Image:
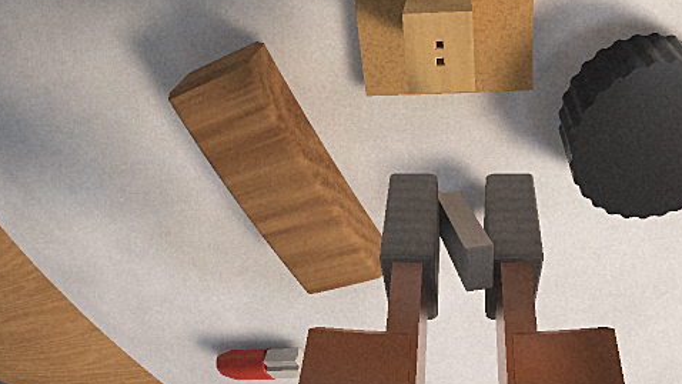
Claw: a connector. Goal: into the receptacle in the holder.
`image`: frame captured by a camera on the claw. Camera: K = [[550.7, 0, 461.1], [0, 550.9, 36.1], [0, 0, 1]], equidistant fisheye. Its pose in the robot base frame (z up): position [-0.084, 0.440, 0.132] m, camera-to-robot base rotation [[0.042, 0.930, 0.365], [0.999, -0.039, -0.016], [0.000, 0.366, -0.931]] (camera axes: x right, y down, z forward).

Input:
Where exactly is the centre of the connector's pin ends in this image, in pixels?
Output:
[441, 198]

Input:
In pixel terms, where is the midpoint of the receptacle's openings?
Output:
[439, 53]

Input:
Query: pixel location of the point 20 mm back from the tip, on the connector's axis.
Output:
[464, 240]

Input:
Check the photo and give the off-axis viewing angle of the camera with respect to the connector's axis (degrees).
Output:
24

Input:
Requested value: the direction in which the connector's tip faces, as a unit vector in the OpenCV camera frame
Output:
[-0.23, -0.09, 0.97]

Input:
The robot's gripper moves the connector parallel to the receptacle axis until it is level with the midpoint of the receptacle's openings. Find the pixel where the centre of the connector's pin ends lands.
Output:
[442, 178]

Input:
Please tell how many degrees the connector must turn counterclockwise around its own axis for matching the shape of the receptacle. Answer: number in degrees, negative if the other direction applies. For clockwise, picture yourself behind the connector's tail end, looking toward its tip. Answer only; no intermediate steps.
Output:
2

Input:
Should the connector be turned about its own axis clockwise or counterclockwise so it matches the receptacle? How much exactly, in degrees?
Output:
2° counterclockwise

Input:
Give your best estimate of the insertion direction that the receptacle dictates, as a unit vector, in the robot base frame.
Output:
[0.00, 0.00, -1.00]

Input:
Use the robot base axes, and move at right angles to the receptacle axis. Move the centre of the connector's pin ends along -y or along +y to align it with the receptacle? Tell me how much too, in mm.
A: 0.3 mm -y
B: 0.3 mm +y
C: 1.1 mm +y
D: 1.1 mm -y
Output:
C

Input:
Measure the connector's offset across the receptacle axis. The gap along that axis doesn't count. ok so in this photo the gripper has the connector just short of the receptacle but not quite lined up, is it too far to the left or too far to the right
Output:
too far to the right

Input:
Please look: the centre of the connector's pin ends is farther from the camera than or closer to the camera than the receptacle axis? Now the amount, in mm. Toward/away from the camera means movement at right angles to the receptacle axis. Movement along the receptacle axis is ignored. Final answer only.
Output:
29.2 mm farther

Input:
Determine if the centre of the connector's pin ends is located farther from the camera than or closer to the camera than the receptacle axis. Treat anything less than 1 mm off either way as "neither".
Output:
farther

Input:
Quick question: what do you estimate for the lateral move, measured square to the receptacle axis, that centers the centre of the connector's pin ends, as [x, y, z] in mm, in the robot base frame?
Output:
[-29.3, 1.1, 0.0]

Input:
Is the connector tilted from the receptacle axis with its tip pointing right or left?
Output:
left

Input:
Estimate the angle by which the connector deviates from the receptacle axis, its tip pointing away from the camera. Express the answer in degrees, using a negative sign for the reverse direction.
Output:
17
